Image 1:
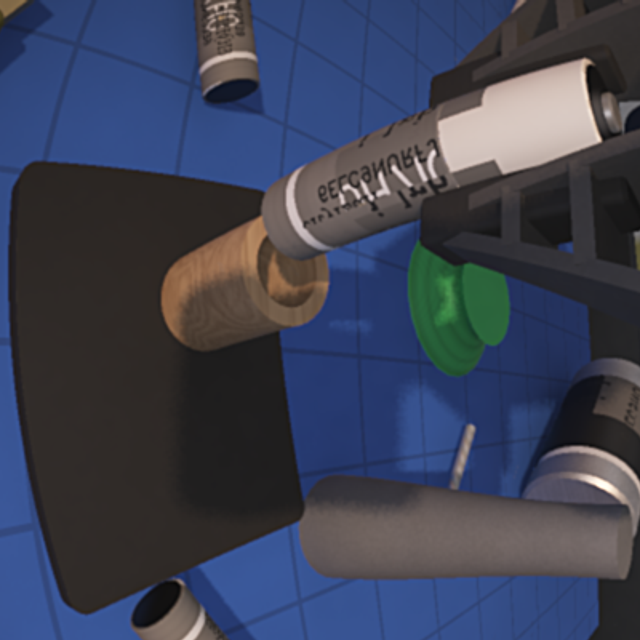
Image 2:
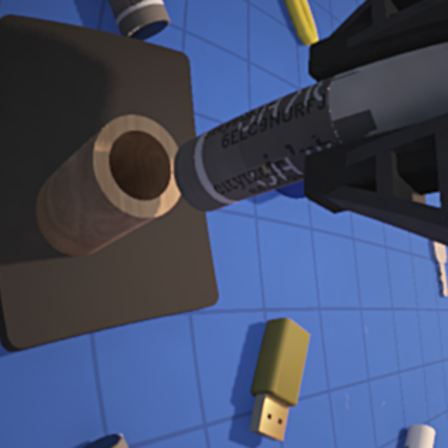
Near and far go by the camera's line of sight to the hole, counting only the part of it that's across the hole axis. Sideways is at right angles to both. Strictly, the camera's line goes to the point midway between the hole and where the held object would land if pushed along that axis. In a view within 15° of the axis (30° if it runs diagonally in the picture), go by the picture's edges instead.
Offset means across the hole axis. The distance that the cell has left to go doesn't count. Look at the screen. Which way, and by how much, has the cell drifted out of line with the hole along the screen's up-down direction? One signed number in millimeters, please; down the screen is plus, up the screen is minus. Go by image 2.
+7.8 mm

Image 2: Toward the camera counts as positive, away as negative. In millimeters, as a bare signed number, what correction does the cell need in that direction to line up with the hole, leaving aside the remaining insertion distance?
3.3

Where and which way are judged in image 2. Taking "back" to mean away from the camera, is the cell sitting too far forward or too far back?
too far back

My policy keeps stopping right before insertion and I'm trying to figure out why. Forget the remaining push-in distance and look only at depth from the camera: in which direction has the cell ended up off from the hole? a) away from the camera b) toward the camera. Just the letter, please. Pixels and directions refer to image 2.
a

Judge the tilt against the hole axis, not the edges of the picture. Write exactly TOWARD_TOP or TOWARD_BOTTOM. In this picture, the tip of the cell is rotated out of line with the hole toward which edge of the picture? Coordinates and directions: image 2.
TOWARD_TOP

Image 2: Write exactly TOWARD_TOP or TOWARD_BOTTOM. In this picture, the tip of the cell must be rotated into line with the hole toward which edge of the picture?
TOWARD_BOTTOM

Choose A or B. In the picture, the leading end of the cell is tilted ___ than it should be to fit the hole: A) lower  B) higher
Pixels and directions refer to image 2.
B
